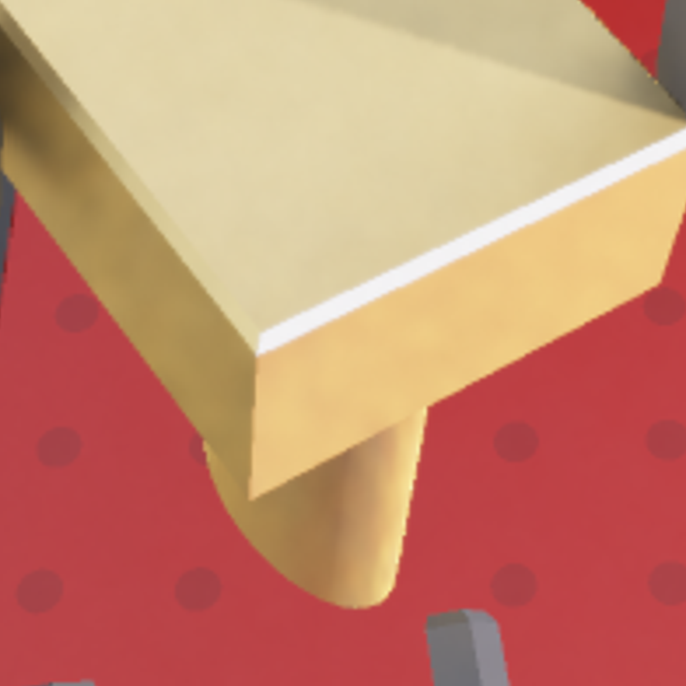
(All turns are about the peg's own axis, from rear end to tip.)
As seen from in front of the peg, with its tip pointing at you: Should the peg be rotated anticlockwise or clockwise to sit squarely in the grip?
anticlockwise
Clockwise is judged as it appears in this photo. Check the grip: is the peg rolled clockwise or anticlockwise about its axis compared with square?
anticlockwise
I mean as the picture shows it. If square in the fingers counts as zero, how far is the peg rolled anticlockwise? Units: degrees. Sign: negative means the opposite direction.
30.5
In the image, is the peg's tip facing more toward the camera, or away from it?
away
